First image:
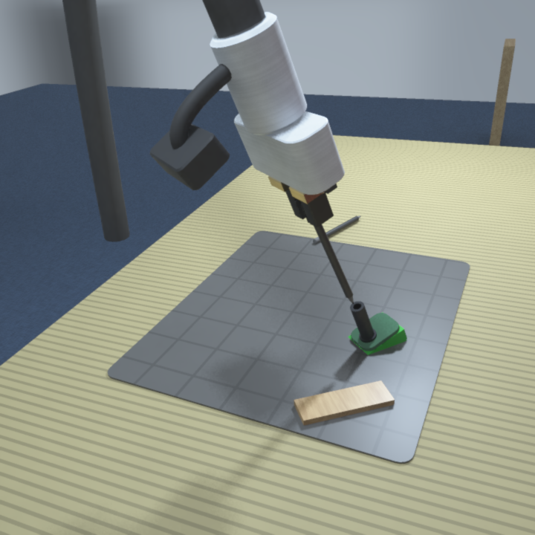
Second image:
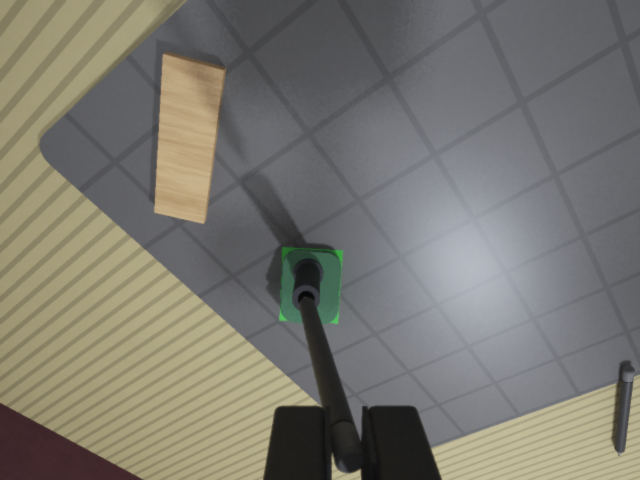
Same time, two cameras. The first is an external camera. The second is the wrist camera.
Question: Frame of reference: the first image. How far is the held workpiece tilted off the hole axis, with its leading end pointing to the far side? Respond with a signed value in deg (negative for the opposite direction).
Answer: -7
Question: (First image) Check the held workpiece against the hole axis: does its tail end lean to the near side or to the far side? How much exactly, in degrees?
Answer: Far side, 7 degrees
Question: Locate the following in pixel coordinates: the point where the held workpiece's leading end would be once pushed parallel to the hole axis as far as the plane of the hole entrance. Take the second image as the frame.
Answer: (305, 293)
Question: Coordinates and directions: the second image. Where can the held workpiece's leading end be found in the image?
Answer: (304, 297)
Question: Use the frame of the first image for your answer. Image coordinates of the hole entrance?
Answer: (357, 306)
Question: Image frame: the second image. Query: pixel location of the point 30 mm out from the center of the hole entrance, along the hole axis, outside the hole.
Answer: (303, 321)
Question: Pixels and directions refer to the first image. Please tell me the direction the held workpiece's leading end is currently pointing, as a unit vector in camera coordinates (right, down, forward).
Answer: [0.41, 0.78, 0.47]
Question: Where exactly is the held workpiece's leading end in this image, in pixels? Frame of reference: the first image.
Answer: (353, 304)
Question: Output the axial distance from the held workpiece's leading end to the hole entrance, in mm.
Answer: 6.0 mm
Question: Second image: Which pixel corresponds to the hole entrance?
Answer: (305, 298)
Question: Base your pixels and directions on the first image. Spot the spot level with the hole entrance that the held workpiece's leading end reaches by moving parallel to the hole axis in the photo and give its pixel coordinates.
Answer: (354, 308)
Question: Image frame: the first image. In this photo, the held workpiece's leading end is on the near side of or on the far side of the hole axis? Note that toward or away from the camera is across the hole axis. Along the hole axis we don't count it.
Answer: Near side
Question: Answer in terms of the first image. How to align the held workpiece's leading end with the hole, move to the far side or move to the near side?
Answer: Far side
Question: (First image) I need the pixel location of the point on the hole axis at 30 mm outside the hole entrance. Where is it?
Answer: (349, 285)
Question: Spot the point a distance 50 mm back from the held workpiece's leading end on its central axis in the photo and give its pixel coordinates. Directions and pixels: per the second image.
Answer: (316, 340)
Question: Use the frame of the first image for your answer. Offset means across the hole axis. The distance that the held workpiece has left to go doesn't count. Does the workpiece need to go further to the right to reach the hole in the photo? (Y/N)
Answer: Y
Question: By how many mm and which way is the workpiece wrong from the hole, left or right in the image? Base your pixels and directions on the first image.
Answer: 2.7 mm left
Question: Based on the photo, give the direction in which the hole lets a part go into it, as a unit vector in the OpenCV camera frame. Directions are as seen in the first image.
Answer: [0.35, 0.74, 0.58]
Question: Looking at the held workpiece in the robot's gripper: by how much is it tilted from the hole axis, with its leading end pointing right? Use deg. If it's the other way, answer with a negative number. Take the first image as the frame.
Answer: 3
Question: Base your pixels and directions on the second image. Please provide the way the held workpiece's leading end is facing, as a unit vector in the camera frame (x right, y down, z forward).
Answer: [-0.13, -0.24, 0.96]
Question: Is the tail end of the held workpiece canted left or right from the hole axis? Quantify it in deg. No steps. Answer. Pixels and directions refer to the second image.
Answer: Right, 7 degrees
